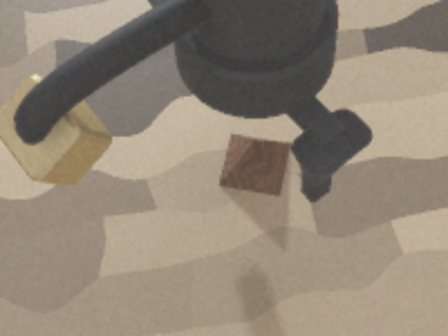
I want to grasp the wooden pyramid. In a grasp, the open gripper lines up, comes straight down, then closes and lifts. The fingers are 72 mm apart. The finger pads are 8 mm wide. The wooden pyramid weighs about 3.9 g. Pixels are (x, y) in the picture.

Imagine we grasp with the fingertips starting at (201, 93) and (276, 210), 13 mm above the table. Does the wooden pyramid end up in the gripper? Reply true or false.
false
